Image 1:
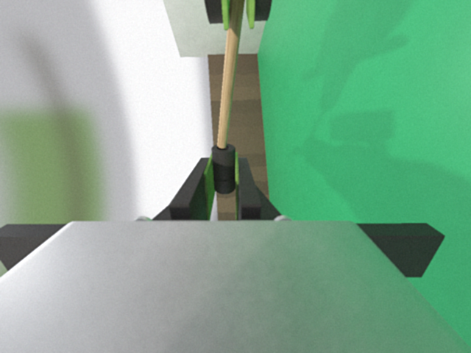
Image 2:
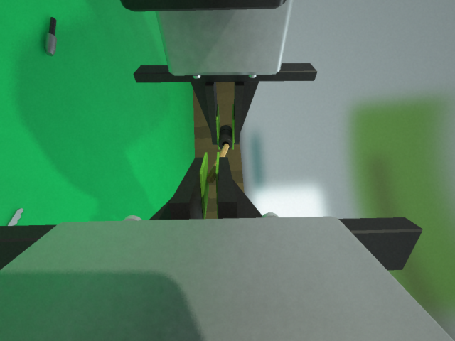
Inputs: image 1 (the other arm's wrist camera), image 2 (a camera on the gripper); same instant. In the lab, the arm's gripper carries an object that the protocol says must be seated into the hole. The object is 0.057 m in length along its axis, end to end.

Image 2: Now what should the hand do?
Swing the object's rear end 8 deg to the right and 15 deg further from the camera, pivoting on its tip. Move the object 0.7 mm to the left and 0.9 mm nearer to the camera. Then slide it straight in.
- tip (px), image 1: [221, 145]
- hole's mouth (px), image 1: [223, 147]
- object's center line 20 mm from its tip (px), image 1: [226, 104]
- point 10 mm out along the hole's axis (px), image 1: [222, 126]
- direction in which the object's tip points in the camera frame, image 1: [-0.13, 0.68, 0.73]
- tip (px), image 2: [226, 146]
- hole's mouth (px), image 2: [225, 144]
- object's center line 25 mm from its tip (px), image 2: [220, 157]
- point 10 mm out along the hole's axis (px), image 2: [225, 152]
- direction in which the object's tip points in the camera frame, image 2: [0.15, -0.43, 0.89]
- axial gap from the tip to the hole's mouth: 0.7 mm
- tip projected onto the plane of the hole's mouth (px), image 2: [226, 145]
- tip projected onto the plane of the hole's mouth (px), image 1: [222, 146]
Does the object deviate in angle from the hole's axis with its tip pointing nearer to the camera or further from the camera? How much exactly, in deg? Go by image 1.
16 deg further
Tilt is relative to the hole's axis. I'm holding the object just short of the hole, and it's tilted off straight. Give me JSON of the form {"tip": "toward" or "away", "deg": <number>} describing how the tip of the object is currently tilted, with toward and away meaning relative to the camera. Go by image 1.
{"tip": "away", "deg": 16}
